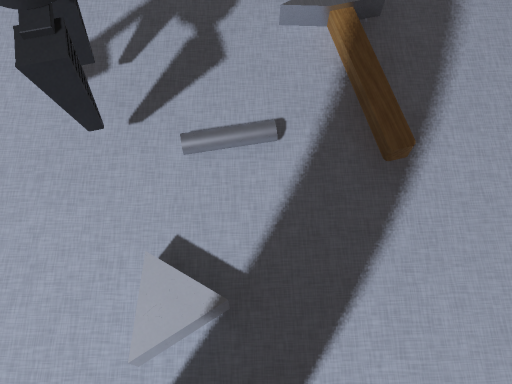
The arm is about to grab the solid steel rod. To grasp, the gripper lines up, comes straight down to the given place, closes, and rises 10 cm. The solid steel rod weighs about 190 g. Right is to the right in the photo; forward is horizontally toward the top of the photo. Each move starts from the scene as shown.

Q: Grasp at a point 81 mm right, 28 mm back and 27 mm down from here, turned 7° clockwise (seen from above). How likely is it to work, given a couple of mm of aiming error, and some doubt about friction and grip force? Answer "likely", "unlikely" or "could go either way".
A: could go either way

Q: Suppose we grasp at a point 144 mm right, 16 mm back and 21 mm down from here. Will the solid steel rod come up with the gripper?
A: No.

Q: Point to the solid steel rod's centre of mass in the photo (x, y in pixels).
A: [229, 137]

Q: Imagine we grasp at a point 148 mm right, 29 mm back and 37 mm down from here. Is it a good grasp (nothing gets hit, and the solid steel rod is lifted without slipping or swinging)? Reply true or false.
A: true

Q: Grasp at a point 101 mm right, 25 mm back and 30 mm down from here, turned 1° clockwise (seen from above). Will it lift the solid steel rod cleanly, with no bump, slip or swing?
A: Yes.

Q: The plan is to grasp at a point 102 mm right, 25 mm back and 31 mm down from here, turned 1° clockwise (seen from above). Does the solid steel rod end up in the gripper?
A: Yes

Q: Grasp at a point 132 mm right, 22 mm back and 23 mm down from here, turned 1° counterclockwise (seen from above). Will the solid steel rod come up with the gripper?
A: No.

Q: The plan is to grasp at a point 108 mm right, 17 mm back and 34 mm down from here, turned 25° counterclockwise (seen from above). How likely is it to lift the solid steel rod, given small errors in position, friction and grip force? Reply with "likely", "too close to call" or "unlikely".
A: likely

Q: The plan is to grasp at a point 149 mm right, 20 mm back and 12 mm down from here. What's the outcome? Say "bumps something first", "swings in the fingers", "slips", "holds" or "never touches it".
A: never touches it

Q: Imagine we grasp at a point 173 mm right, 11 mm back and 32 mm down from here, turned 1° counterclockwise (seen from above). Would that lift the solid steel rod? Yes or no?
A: No

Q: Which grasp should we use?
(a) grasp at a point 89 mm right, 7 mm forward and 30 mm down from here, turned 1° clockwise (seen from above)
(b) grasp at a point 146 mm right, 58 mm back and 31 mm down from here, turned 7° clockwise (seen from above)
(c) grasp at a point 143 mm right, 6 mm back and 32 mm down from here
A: (c)

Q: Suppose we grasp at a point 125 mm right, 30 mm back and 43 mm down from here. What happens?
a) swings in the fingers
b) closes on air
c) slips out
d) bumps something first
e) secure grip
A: d
